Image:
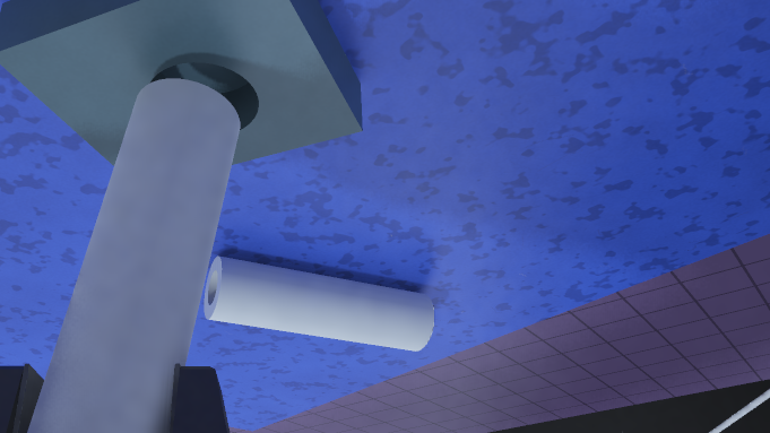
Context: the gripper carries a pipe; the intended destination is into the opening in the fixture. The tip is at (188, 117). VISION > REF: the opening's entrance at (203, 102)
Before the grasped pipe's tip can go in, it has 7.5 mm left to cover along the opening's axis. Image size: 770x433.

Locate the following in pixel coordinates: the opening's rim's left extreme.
(146, 95)
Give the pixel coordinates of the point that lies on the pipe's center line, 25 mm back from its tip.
(157, 227)
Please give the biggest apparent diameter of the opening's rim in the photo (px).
113
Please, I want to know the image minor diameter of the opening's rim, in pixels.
73
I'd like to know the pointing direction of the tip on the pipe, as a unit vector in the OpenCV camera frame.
[0.13, -0.87, 0.48]
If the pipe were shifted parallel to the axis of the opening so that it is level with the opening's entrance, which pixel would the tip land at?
(190, 85)
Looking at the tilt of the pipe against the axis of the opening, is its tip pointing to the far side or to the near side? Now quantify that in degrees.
1° to the far side
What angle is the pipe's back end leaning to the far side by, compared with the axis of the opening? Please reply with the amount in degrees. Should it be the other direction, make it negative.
-1
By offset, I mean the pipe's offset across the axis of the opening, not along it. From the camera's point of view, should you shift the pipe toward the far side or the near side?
The far side
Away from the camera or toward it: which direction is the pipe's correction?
Away from the camera.
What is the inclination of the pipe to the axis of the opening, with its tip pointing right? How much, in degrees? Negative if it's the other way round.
8
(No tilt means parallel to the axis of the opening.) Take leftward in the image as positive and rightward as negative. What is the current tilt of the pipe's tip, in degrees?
-8°
